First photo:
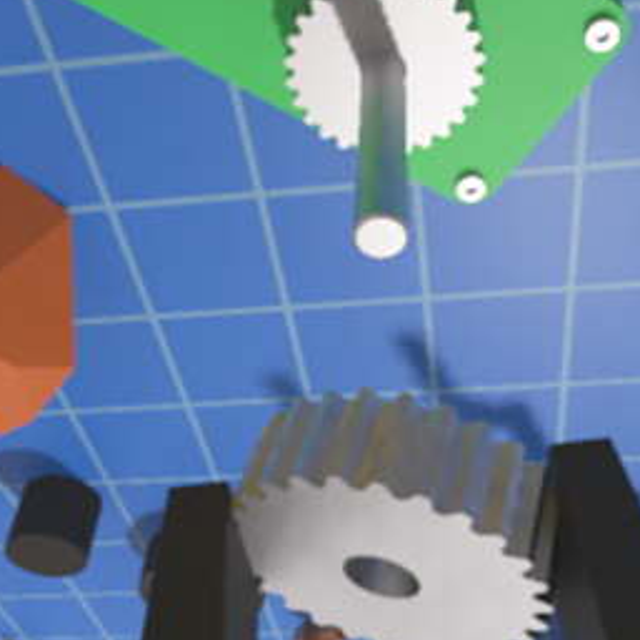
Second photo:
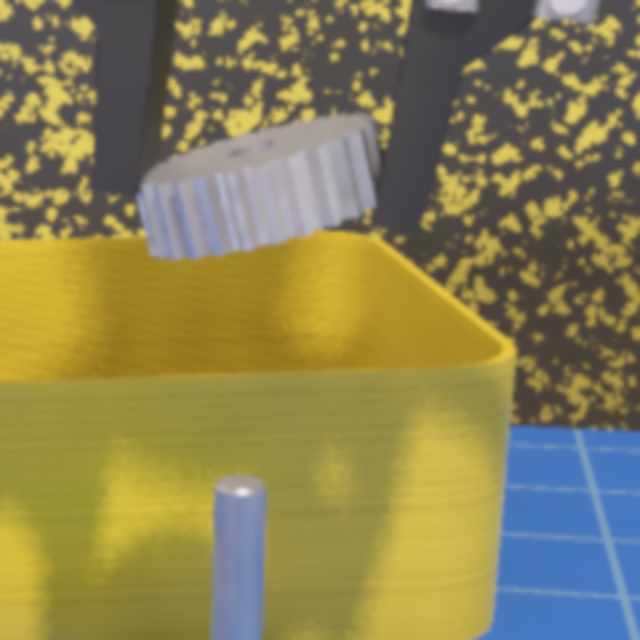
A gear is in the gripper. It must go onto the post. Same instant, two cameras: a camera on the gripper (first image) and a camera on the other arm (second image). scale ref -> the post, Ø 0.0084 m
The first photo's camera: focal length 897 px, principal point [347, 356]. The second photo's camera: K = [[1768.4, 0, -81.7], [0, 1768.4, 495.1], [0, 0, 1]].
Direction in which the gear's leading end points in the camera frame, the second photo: [0.28, 0.92, 0.27]
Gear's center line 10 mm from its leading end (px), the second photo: [253, 157]
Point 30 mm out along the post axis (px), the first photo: [378, 392]
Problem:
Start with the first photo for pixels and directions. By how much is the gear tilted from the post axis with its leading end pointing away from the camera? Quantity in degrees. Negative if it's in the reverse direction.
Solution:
-2.0
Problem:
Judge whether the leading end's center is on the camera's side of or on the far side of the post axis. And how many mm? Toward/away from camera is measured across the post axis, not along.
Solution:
2.7 mm to the far side
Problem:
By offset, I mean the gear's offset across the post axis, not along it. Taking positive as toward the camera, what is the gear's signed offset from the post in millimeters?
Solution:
-2.7 mm
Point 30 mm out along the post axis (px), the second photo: [246, 300]
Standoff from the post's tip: 43.0 mm
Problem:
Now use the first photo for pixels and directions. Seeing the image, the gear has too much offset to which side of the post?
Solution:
The right
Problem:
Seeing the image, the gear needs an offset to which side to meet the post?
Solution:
The left
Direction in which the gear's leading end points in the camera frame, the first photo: [0.28, -0.73, 0.63]
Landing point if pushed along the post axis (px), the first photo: [403, 252]
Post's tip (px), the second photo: [240, 482]
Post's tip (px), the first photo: [380, 238]
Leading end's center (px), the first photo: [406, 492]
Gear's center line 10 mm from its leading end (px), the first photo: [384, 567]
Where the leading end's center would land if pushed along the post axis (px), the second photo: [259, 489]
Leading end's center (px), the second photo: [268, 221]
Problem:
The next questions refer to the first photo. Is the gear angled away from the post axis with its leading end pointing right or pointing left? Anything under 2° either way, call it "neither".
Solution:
Right
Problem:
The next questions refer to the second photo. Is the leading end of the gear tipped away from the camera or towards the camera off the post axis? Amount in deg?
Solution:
0.5° towards
